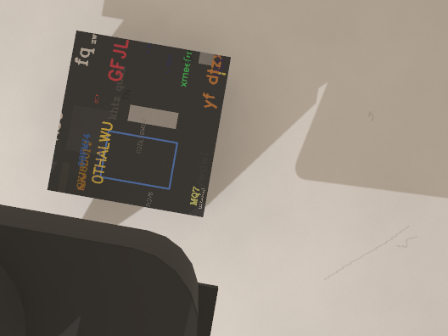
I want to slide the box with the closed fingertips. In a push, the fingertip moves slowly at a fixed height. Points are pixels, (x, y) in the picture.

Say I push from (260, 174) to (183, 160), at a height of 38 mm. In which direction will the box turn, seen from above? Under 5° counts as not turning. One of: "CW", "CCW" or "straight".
CW

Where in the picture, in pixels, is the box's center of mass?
(144, 128)

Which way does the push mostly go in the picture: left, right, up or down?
left
